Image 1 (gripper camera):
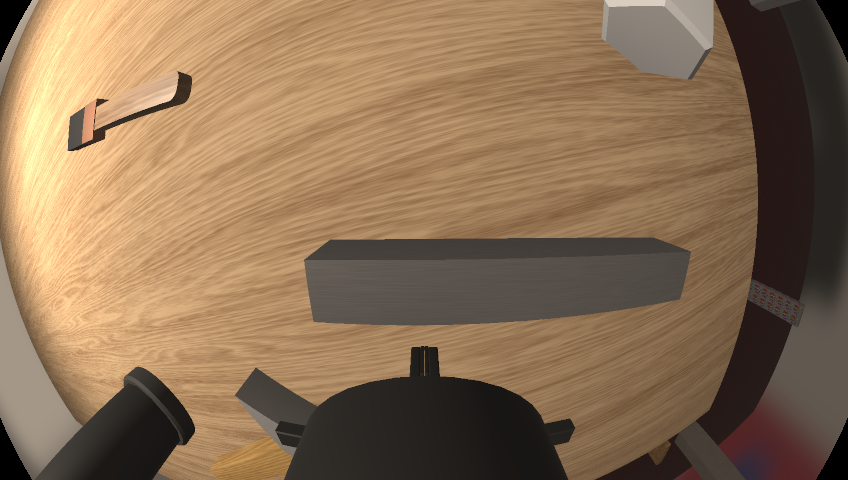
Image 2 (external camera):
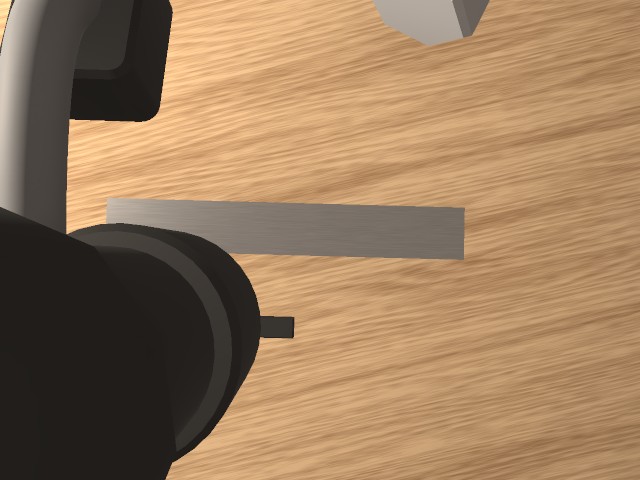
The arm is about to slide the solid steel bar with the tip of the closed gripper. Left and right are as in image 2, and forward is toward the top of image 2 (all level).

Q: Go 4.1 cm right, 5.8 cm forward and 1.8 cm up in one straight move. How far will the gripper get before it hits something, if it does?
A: About 2.5 cm
